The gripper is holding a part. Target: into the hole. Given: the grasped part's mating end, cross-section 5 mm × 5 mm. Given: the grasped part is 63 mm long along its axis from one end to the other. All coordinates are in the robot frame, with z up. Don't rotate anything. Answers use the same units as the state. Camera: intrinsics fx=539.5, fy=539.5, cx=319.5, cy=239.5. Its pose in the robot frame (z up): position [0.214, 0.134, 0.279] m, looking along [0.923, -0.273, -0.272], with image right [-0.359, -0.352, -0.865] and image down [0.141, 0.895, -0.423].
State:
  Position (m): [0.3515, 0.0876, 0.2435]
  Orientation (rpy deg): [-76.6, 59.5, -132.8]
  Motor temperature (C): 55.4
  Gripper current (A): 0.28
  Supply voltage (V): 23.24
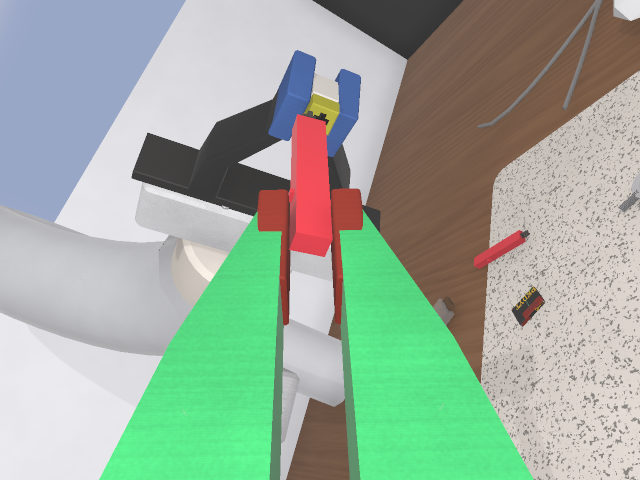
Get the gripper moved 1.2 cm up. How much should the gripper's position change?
[0.0000, 0.0000, 0.0120]
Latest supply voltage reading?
23.24 V
